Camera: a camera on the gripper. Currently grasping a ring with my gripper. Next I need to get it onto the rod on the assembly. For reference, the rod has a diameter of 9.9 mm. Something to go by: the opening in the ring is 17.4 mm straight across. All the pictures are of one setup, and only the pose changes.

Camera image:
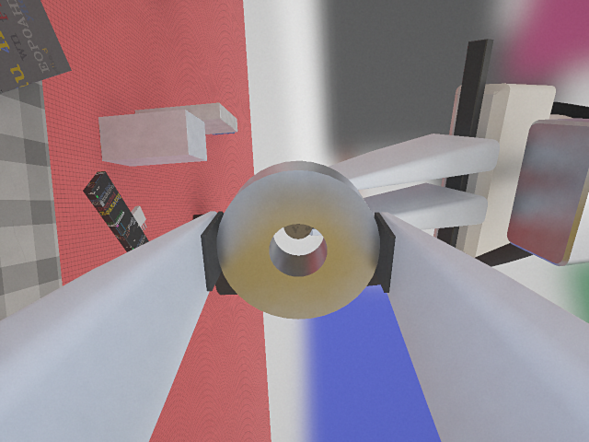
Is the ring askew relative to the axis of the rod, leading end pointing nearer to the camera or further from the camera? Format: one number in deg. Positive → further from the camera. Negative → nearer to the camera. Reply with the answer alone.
0

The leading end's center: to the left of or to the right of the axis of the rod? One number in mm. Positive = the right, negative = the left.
0.3

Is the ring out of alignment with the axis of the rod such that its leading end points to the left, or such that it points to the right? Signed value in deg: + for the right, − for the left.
0

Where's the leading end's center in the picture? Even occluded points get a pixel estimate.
(298, 232)

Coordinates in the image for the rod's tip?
(298, 225)

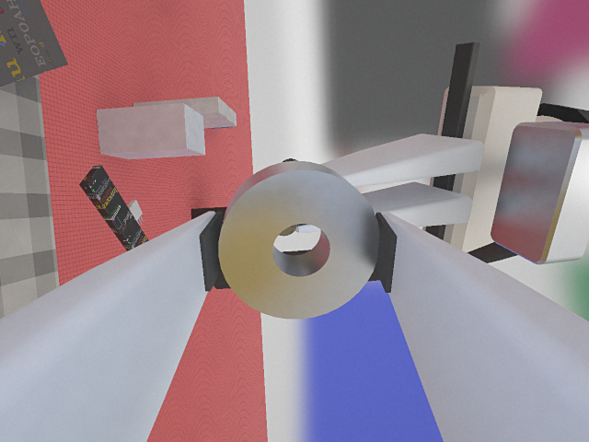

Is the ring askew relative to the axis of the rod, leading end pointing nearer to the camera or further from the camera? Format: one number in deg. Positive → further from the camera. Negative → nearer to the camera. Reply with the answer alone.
2

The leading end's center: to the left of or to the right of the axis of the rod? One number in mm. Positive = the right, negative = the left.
4.5

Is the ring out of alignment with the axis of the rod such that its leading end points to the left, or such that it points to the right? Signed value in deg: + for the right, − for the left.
-8

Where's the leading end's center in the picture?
(295, 232)

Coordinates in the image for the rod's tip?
(283, 223)

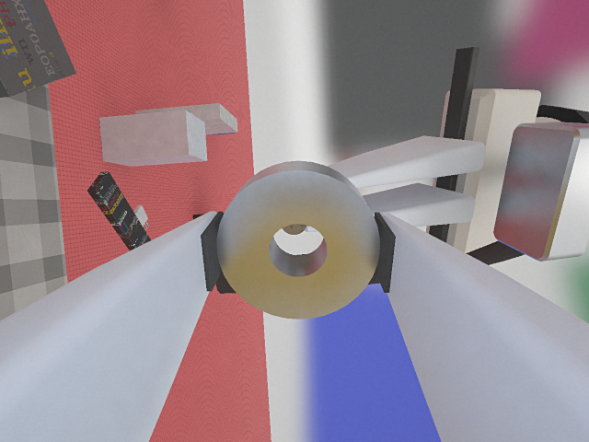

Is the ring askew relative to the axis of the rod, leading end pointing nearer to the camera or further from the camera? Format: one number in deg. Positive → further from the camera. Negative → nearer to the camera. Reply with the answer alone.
0

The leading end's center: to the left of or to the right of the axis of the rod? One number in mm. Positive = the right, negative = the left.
1.9

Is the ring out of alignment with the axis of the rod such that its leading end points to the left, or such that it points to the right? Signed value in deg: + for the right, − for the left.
0

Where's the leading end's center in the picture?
(298, 232)

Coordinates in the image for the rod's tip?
(293, 222)

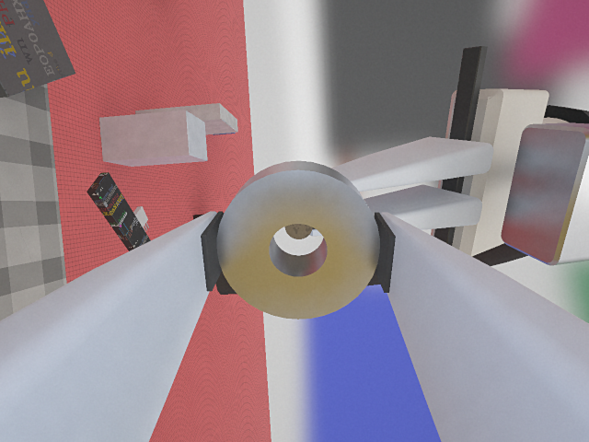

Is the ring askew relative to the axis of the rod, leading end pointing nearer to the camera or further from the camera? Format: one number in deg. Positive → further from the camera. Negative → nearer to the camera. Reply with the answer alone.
0

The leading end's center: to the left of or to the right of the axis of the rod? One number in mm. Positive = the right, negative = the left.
0.0

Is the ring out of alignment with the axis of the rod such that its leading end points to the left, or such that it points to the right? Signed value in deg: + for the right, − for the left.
0

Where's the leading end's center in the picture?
(298, 232)

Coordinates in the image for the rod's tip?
(298, 226)
